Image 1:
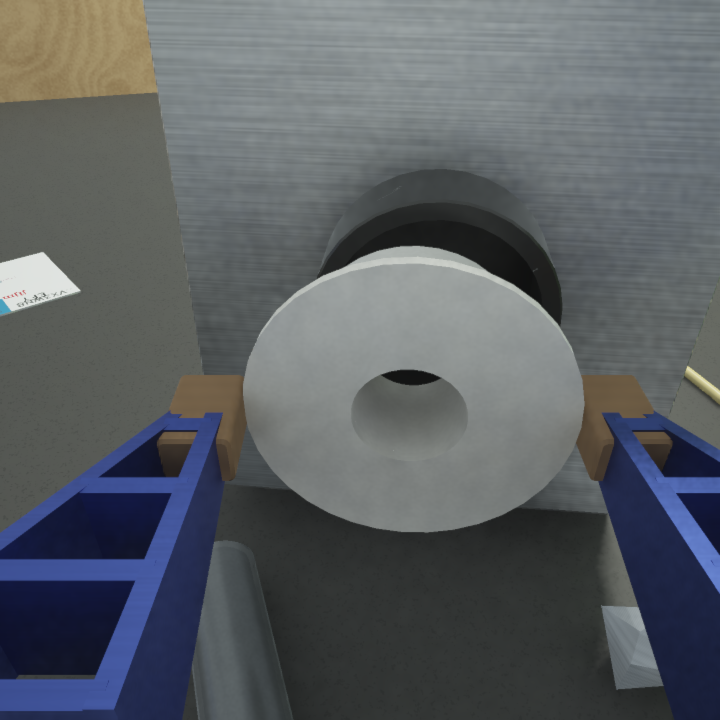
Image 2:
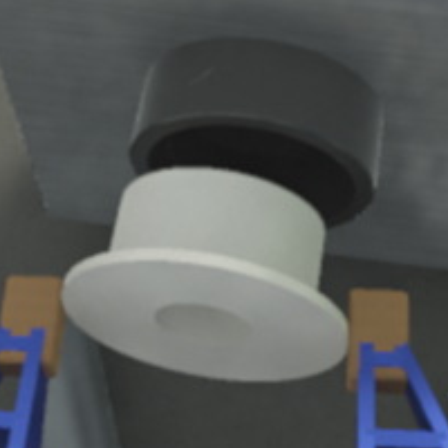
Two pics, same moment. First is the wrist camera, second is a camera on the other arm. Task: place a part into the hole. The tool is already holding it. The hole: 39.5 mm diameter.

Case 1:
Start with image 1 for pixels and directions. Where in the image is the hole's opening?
(434, 320)

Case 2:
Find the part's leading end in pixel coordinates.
(412, 345)

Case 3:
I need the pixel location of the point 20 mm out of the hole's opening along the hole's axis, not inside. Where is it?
(434, 383)

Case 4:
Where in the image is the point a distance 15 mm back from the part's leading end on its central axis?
(409, 396)

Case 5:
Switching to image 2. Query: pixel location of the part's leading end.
(222, 219)

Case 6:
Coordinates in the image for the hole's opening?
(250, 178)

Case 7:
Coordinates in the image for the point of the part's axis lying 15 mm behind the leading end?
(208, 295)

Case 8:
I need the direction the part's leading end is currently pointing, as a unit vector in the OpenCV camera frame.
[0.16, -0.78, 0.60]

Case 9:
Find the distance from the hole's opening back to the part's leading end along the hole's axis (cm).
0.9

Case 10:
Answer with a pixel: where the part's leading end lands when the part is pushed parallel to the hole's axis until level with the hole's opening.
(230, 175)

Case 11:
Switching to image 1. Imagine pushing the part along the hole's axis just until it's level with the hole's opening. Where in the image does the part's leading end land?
(413, 319)

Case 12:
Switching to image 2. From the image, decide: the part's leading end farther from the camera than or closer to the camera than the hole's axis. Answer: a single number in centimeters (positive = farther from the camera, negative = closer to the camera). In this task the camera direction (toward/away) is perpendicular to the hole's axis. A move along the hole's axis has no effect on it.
0.1

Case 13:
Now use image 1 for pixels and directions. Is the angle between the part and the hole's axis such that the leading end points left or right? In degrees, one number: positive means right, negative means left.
0

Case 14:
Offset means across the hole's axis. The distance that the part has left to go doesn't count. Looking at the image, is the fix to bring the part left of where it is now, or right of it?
The fix is to bring it right.

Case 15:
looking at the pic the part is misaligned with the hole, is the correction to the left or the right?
to the right
